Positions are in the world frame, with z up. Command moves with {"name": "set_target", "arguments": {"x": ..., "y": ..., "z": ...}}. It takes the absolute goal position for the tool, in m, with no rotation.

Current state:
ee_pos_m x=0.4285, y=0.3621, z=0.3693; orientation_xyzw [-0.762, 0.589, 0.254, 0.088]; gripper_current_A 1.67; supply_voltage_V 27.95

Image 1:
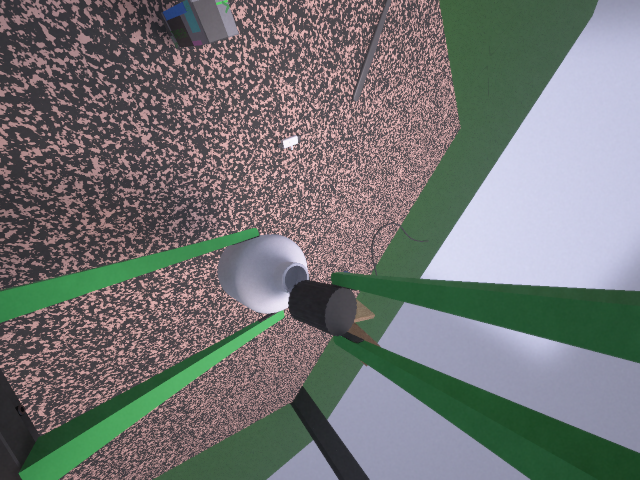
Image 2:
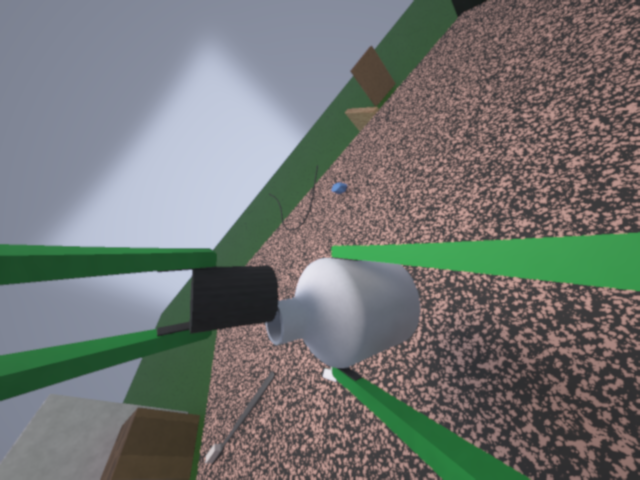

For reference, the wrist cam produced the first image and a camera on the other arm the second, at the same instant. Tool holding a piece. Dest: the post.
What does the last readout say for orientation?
[-0.762, 0.589, 0.254, 0.088]

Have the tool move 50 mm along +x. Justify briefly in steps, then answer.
Now at x=0.4285, y=0.3621, z=0.3693
Move by x=0.0500, y=0.0000, z=0.0000
x: 0.4285 + 0.0500 = 0.4785
y: 0.3621 + 0.0000 = 0.3621
z: 0.3693 + 0.0000 = 0.3693
So: {"name": "set_target", "arguments": {"x": 0.4785, "y": 0.3621, "z": 0.3693}}
